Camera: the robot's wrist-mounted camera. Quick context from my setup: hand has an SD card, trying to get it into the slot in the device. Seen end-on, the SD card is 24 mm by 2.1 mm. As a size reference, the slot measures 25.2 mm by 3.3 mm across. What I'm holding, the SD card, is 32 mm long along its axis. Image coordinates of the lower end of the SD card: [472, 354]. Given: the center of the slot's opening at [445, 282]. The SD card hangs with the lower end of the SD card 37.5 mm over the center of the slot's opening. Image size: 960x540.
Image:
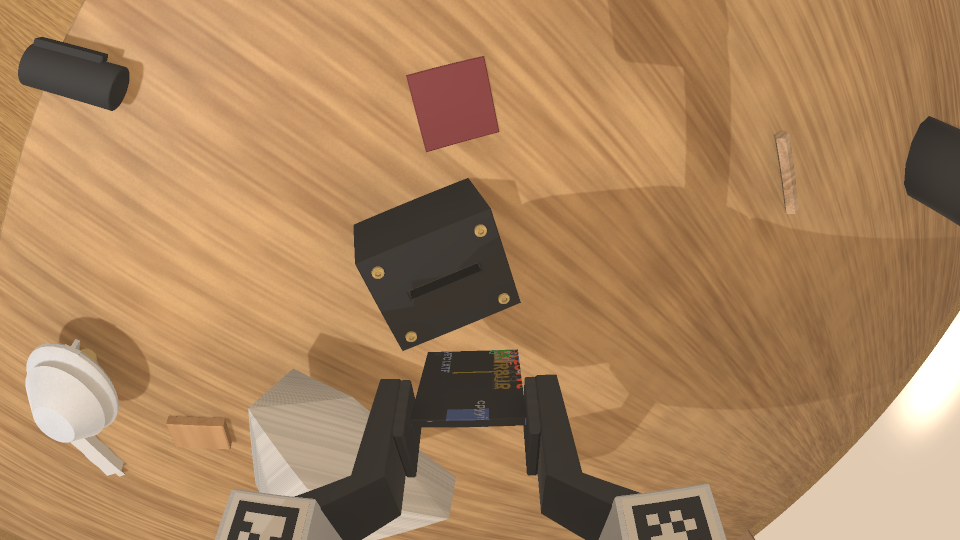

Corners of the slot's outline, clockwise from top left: [408, 292], [479, 263], [481, 271], [412, 300]
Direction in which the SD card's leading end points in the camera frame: [0.02, -0.29, 0.96]
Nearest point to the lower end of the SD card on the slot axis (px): [472, 354]
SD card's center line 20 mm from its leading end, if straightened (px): [493, 407]
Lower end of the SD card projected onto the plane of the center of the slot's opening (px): [445, 281]
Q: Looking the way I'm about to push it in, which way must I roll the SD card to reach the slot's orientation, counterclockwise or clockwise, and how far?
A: Counterclockwise, 16.3°.
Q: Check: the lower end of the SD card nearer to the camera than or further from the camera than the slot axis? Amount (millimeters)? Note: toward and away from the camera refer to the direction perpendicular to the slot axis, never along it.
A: 0.1 mm nearer
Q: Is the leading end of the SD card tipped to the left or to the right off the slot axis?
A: Right
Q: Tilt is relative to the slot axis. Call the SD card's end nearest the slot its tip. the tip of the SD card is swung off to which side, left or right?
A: right
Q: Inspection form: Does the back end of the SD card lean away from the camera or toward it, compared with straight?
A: The back end leans 18.0° toward the camera.
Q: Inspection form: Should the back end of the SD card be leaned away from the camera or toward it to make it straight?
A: The back end should be leaned 18.0° away from the camera.
